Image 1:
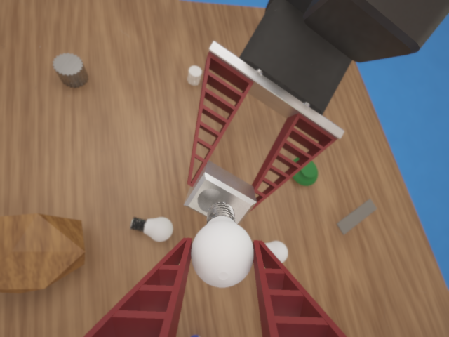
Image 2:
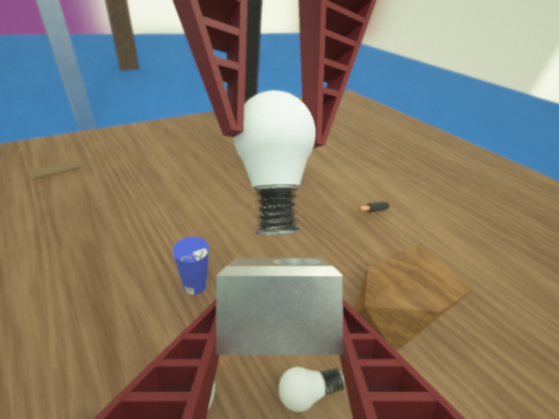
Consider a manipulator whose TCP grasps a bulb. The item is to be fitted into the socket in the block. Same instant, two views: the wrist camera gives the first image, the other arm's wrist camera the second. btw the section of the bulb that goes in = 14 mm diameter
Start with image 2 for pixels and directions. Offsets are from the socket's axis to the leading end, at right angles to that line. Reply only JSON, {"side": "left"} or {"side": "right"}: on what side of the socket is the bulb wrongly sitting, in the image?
{"side": "left"}
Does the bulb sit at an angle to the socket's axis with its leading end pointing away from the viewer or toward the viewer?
away
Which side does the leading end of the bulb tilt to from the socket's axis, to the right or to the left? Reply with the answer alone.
right
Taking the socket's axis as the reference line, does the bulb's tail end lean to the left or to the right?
left
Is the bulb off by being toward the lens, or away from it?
Toward the lens, 1 mm.
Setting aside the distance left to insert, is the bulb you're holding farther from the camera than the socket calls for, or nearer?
Nearer
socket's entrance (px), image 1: (211, 201)
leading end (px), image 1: (220, 213)
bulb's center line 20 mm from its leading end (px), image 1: (221, 237)
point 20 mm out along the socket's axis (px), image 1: (208, 222)
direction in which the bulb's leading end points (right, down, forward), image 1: [-0.03, -0.34, 0.94]
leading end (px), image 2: (277, 232)
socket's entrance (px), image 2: (297, 261)
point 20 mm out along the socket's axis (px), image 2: (297, 195)
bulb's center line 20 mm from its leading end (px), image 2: (275, 166)
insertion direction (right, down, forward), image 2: [0.00, 1.00, -0.04]
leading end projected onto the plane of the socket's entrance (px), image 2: (277, 261)
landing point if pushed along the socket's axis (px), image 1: (221, 205)
